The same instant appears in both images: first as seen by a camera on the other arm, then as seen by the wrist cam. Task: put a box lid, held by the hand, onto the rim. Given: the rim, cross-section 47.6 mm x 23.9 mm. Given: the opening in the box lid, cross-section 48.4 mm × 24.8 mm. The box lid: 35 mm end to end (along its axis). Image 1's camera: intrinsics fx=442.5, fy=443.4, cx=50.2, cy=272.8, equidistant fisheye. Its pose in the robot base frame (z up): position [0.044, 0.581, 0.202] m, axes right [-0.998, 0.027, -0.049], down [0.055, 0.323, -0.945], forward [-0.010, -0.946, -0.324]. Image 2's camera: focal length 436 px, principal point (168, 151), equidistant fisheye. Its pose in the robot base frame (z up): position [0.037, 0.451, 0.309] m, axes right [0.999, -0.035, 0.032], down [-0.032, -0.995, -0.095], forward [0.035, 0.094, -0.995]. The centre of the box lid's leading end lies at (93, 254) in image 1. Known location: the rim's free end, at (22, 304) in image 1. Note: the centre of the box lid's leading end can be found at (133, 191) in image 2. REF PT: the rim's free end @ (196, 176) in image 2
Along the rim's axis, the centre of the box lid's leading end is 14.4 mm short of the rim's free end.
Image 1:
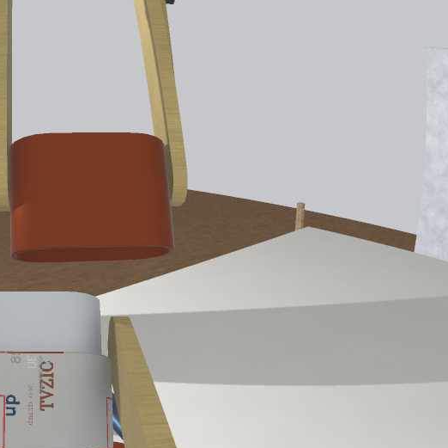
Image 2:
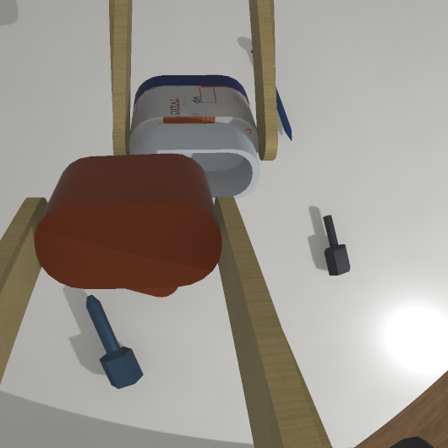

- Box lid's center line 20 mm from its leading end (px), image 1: (89, 192)
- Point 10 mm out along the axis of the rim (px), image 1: (22, 273)
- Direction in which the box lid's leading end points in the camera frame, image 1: [0.04, 0.99, -0.13]
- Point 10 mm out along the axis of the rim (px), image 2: (197, 193)
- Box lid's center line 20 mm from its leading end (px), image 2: (129, 221)
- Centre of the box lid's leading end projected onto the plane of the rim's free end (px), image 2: (136, 166)
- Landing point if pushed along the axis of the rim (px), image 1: (95, 299)
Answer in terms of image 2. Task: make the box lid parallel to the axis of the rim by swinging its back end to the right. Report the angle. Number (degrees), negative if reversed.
-2
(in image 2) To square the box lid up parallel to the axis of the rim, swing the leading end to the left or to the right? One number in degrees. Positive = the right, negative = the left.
2
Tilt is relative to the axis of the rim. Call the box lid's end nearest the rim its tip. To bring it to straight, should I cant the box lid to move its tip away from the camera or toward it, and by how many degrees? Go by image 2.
Tip toward the camera, 14°
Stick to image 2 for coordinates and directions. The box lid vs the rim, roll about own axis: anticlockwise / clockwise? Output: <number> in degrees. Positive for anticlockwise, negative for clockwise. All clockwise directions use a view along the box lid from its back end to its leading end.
1
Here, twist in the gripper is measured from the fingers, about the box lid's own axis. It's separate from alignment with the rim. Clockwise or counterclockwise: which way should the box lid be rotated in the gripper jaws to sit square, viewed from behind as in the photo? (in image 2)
Clockwise
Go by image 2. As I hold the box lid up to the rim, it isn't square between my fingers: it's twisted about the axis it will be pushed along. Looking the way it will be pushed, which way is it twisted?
Counterclockwise
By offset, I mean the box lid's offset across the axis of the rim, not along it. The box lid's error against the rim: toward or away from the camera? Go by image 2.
Toward
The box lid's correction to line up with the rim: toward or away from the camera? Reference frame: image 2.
Away
